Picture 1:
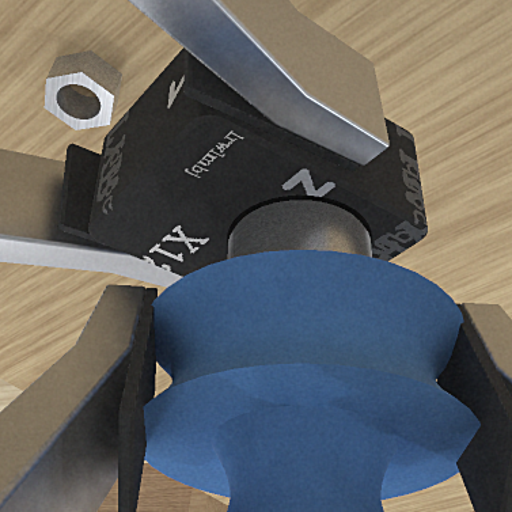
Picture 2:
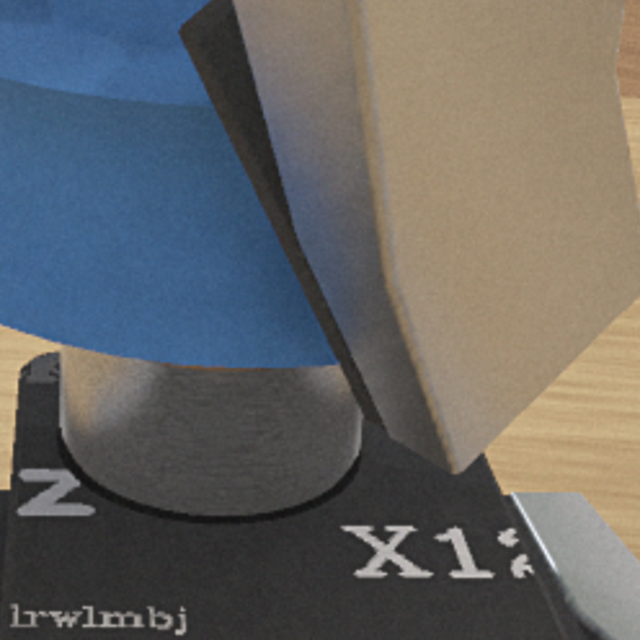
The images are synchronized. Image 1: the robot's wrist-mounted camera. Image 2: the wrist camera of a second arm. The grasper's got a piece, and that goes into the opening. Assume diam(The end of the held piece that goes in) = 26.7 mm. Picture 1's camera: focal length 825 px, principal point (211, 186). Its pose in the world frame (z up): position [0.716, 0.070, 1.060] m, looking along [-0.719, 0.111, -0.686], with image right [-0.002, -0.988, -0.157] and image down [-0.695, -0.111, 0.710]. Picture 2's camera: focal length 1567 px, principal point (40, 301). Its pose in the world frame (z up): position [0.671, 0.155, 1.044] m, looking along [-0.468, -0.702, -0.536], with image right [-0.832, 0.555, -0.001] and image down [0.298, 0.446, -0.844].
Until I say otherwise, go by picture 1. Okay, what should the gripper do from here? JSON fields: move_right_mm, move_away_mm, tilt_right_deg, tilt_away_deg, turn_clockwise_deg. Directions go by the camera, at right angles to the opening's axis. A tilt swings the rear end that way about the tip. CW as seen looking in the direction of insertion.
{"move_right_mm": 0.0, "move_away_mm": -0.1, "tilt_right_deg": 0, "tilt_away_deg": 0, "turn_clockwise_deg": 0}
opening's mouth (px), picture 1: (298, 240)
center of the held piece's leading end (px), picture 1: (298, 242)
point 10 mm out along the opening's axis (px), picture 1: (300, 285)
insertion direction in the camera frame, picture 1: [0.05, -0.77, 0.64]
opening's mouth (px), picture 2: (207, 441)
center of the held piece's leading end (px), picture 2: (209, 438)
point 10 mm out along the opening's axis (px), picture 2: (212, 341)
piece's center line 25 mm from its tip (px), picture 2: (222, 176)
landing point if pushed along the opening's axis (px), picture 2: (208, 440)
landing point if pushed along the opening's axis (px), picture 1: (298, 241)
